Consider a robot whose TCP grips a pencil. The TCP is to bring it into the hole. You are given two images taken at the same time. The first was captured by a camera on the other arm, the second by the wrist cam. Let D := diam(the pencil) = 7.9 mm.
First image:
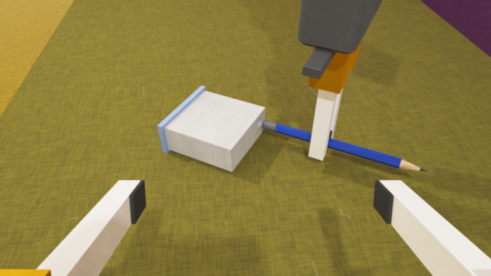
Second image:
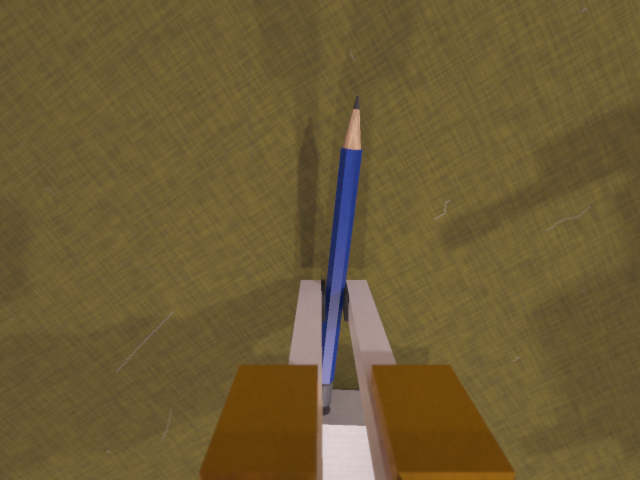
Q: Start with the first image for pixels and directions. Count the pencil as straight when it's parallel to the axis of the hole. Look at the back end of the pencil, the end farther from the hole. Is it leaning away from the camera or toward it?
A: Toward it
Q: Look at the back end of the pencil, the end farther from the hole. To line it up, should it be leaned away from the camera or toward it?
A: Away
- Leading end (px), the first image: [263, 124]
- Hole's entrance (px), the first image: [259, 122]
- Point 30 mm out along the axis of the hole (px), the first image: [291, 132]
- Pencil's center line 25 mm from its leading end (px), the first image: [289, 131]
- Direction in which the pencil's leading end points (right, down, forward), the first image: [-0.86, -0.27, 0.44]
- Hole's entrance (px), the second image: [321, 409]
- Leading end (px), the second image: [322, 402]
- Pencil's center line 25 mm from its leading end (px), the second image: [327, 357]
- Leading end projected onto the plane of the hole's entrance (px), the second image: [321, 409]
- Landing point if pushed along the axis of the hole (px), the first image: [259, 122]
